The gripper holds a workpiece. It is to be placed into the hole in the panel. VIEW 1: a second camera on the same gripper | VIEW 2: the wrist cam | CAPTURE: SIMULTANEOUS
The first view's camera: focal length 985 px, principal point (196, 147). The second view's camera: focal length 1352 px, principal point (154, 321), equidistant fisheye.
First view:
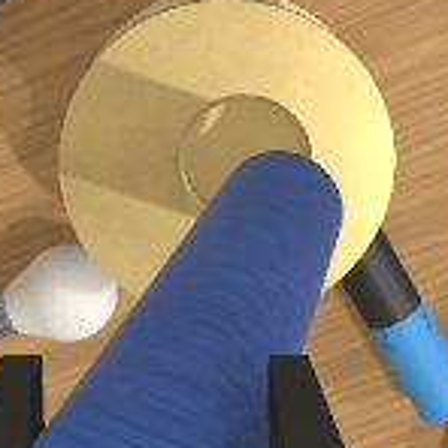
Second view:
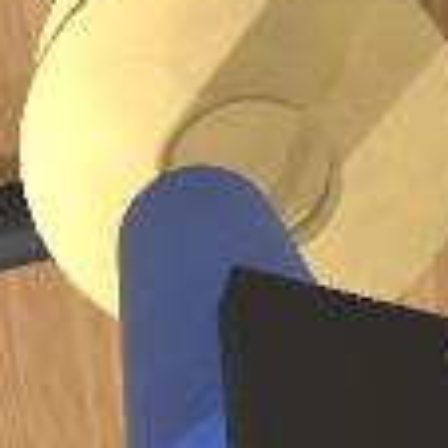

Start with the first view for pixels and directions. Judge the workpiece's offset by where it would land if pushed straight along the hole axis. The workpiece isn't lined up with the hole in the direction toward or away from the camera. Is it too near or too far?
Too far
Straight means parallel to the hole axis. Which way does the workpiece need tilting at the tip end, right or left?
Left
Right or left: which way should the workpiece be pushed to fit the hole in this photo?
It should be pushed to the left.
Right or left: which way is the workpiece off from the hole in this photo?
It's off to the right.
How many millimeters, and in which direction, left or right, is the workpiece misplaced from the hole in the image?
6.2 mm, right
